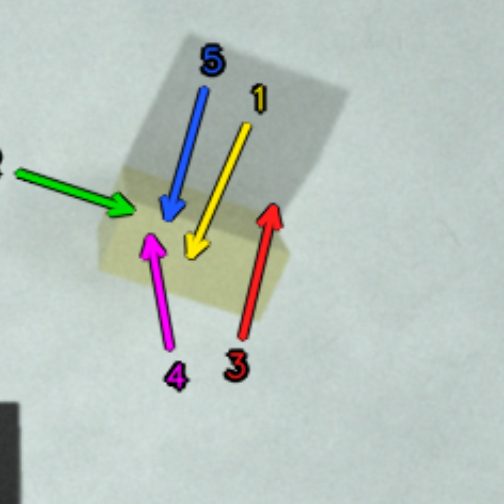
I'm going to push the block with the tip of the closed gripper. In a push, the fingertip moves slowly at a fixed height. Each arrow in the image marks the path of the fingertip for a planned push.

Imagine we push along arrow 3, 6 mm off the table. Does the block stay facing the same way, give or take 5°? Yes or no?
No
